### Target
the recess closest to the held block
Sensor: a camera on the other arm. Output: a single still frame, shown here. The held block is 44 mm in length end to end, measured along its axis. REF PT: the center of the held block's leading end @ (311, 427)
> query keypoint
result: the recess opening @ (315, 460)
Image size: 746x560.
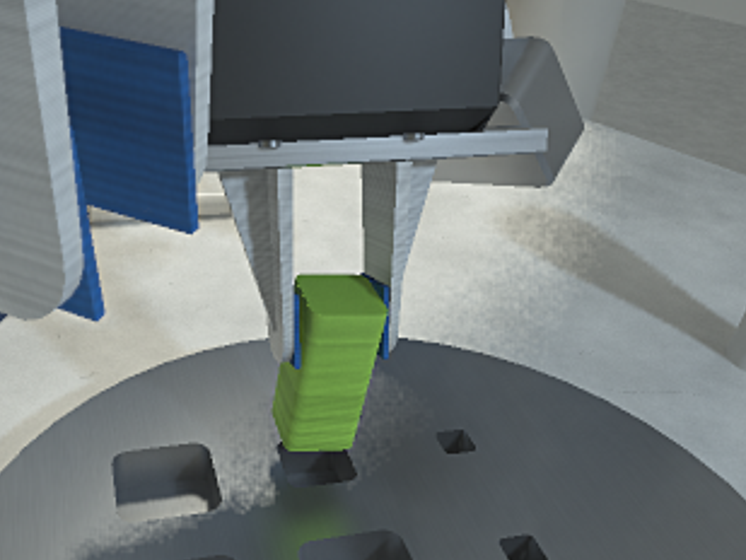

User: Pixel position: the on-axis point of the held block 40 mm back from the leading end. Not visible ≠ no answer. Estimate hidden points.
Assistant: (338, 305)
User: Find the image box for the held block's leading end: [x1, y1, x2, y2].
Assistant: [269, 404, 355, 452]
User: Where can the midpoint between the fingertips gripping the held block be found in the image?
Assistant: (331, 354)
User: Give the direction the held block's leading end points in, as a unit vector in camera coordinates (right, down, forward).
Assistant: [-0.14, 0.77, 0.62]
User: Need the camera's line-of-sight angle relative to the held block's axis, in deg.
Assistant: 52°
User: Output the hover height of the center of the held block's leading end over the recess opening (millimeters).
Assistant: 14.2 mm
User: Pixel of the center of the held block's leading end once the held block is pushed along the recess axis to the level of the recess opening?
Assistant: (308, 463)
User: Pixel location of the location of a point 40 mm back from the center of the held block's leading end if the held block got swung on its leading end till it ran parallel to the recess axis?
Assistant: (322, 306)
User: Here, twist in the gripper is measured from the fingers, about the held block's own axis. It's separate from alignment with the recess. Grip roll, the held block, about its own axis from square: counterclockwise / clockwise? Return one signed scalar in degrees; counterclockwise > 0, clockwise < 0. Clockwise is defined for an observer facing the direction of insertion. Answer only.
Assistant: 0
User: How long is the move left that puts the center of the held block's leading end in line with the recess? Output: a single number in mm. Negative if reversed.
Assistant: -2.2
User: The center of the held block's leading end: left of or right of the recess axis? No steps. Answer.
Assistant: Left
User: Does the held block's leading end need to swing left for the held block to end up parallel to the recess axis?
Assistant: No
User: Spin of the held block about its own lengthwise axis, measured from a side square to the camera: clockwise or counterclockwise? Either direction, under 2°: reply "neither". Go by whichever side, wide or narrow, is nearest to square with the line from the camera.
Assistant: Counterclockwise
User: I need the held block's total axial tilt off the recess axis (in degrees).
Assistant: 6°
